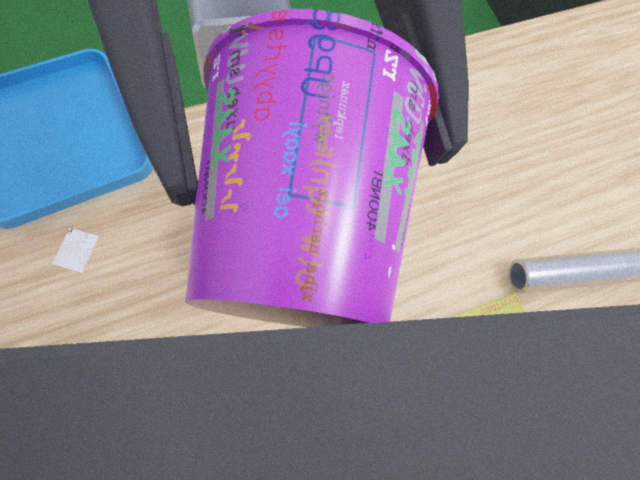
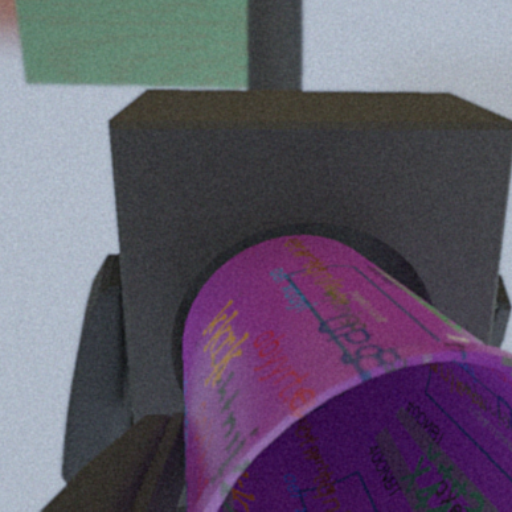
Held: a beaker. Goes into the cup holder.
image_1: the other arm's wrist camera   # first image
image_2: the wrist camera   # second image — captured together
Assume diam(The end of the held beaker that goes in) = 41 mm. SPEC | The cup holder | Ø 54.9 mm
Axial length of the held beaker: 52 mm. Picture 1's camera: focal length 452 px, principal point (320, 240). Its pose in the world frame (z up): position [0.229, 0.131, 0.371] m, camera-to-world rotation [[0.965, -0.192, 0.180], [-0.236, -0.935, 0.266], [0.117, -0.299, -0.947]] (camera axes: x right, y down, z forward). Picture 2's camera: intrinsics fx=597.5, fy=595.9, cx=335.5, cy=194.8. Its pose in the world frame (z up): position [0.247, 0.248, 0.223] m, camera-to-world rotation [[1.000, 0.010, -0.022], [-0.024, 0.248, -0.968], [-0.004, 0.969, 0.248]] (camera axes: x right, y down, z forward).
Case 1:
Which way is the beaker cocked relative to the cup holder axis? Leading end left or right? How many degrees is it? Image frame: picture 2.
Left, 12 degrees
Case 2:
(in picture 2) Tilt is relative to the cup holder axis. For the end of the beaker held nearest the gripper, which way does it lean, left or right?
right
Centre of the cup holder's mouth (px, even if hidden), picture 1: (310, 337)
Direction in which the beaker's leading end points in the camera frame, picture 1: [-0.13, 0.96, -0.26]
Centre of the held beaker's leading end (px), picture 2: (290, 333)
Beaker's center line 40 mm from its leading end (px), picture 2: (368, 479)
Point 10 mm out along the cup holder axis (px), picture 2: (312, 375)
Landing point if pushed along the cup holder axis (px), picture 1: (288, 339)
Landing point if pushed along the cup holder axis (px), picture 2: (289, 322)
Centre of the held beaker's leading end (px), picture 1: (287, 318)
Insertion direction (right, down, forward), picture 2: [-0.13, -0.30, 0.94]
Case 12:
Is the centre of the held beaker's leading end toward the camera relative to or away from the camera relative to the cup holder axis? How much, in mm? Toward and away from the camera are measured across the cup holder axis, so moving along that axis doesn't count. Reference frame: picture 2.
Toward, 6 mm
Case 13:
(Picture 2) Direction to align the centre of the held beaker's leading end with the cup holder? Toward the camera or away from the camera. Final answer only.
Away
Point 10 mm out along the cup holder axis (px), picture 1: (306, 285)
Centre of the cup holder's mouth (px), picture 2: (307, 346)
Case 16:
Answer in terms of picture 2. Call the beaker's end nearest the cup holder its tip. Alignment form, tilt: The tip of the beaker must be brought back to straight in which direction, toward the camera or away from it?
The tip must be brought back 2° away from the camera.
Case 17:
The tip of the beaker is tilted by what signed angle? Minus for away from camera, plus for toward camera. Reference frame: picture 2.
+2°
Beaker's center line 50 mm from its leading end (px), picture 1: (319, 102)
